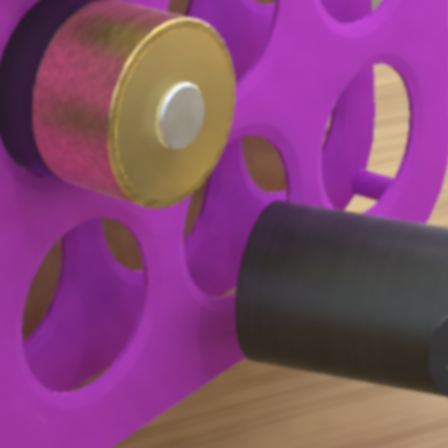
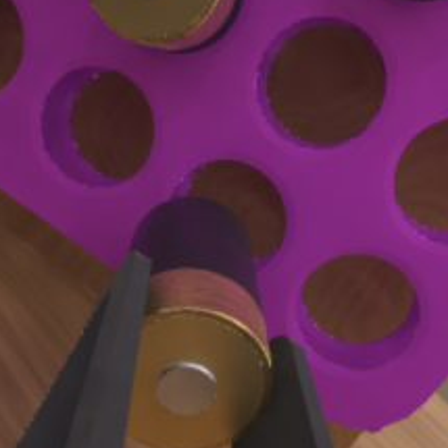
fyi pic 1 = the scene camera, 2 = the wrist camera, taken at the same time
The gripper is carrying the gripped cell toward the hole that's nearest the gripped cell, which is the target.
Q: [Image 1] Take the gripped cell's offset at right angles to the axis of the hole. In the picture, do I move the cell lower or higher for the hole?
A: Move it higher in the picture.
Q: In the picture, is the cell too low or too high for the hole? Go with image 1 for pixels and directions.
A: It's too low in the picture.
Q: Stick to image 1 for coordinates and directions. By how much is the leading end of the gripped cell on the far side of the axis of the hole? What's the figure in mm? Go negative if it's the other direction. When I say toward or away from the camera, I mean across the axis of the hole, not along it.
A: 3
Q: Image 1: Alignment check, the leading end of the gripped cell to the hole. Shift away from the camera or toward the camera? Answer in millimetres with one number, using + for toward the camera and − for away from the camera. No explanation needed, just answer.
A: 3
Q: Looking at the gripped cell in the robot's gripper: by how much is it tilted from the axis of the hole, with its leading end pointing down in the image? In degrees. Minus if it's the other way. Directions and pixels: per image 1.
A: 7
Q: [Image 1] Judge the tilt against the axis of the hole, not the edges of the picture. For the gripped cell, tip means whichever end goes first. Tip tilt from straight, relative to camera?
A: 15° toward the camera.
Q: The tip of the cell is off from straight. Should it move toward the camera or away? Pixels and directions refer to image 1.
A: away
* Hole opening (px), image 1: (242, 218)
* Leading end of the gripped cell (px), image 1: (264, 280)
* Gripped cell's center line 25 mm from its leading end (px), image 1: (414, 306)
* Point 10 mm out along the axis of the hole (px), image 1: (292, 233)
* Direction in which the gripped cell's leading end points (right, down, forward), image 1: [-0.96, -0.16, 0.24]
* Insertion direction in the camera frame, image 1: [-0.84, -0.26, 0.48]
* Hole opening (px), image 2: (225, 220)
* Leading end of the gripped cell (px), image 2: (191, 253)
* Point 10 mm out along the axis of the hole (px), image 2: (215, 229)
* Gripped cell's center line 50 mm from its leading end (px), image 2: (186, 385)
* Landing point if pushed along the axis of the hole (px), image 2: (197, 248)
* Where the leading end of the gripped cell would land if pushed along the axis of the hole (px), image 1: (239, 272)
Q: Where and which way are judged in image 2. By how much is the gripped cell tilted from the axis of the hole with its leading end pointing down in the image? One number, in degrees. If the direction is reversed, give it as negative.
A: -11
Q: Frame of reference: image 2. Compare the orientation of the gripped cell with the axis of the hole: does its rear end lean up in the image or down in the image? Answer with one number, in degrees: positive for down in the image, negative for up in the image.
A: 11
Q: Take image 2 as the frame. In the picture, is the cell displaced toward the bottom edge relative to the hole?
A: Yes
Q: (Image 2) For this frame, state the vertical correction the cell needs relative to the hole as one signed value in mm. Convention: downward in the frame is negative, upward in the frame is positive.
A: +6 mm
